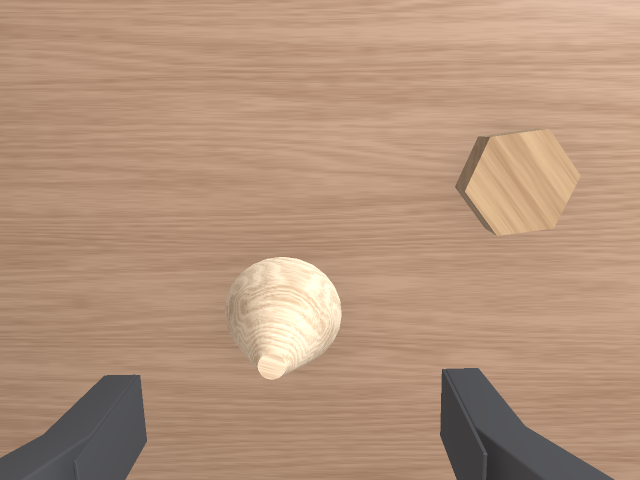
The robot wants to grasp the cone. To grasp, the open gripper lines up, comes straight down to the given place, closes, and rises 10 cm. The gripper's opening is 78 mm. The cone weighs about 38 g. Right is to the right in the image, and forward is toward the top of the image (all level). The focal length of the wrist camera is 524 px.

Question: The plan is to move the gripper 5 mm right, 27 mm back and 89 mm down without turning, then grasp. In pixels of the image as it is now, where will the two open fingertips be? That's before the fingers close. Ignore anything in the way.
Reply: (228, 357) and (406, 354)

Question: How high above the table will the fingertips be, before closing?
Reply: 32 mm

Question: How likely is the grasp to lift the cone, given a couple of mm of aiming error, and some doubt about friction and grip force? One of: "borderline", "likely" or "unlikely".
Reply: borderline

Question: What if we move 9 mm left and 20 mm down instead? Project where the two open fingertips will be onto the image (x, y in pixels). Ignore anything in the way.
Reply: (137, 373) and (397, 368)

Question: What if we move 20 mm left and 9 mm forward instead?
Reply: (63, 375) and (363, 370)

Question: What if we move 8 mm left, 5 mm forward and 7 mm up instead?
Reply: (102, 402) and (416, 396)

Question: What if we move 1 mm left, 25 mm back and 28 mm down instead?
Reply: (174, 433) and (414, 429)

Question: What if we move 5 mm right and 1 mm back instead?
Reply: (162, 411) and (459, 406)

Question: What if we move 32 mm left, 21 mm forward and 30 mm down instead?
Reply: (67, 295) and (318, 289)

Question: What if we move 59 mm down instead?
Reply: (197, 325) and (406, 321)

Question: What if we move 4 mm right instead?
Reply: (158, 408) and (455, 402)
